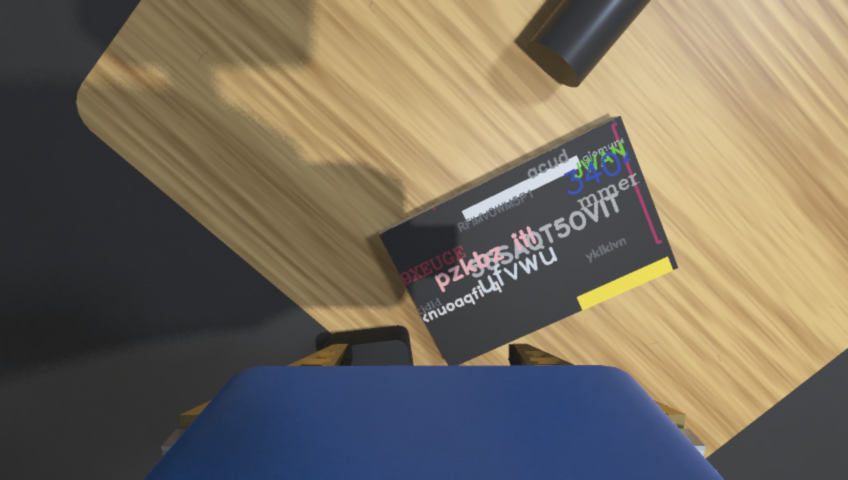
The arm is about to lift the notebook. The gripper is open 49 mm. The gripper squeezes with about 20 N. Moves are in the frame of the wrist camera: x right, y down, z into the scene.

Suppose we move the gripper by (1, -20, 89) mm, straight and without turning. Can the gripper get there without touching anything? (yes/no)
no
